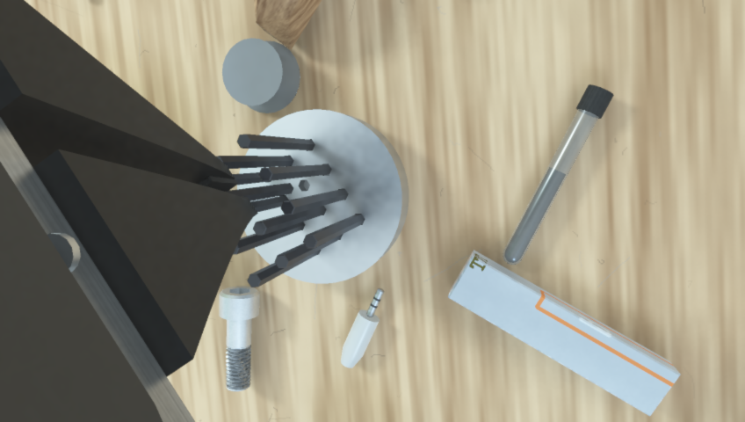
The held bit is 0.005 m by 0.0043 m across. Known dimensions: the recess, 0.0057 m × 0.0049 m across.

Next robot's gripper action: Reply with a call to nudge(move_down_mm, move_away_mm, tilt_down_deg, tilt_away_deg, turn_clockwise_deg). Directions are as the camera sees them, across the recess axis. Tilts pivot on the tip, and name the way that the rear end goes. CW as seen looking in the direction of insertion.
nudge(-0.2, 0.0, 0, 0, 0)

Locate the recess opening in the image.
(304, 185)

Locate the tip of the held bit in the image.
(288, 188)

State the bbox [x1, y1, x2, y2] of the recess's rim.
[298, 179, 309, 191]

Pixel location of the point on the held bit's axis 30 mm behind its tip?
(253, 193)

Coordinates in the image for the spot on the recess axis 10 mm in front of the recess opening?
(295, 186)

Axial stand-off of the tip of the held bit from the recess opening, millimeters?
17.2 mm

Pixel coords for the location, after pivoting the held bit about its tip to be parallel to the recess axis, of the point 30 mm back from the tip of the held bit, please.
(253, 193)

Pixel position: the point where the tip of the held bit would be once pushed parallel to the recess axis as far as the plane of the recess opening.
(304, 186)
